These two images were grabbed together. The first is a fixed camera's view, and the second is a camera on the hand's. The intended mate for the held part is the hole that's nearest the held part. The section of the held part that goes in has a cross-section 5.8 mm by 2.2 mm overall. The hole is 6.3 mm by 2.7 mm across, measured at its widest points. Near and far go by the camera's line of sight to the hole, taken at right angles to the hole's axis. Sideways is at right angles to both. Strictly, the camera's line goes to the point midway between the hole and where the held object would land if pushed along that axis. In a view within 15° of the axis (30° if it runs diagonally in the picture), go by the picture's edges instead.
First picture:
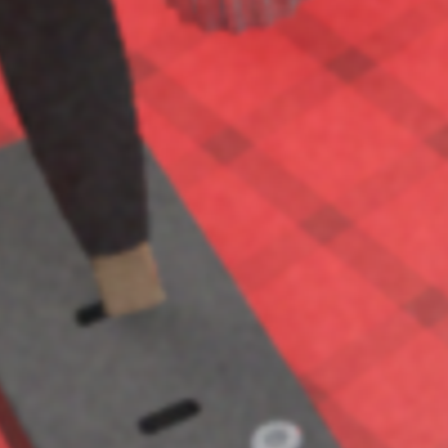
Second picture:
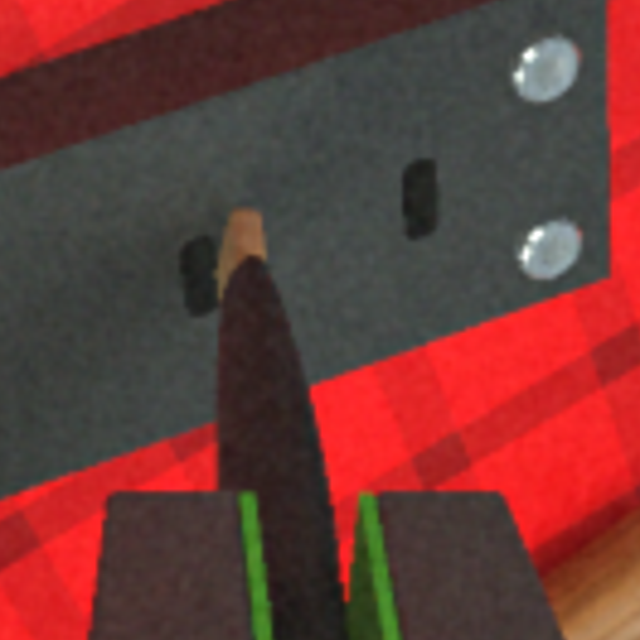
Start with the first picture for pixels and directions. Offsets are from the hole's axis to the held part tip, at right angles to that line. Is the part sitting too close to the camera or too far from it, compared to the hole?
Too close

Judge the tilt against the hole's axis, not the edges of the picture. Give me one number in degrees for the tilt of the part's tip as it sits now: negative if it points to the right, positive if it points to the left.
-4°

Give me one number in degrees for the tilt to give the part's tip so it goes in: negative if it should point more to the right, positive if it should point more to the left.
+4°

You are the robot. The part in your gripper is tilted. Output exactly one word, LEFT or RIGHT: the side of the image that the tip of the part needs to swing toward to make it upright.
LEFT

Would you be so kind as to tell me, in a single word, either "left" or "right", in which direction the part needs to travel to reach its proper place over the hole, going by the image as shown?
left

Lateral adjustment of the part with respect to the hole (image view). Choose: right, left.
Left

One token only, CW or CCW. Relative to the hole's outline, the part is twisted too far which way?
CW

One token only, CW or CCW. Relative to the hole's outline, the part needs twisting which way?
CCW

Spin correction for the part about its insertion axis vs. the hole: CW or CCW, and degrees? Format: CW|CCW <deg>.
CCW 17

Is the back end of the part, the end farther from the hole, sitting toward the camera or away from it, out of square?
Away from it

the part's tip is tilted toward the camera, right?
yes
